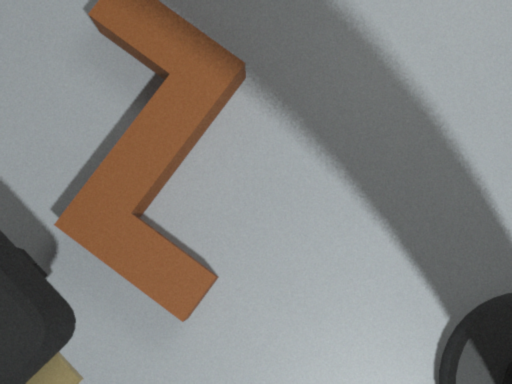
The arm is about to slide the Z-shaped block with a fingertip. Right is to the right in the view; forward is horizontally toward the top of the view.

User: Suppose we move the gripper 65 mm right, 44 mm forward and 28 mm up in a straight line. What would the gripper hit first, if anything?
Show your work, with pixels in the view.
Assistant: Path of the gripper's tip: [18, 278] to [143, 181]
Height above the table: 11 mm to 39 mm
After 24 mm, a finger hits the Z-shaped block at [59, 225].
Answer: The Z-shaped block
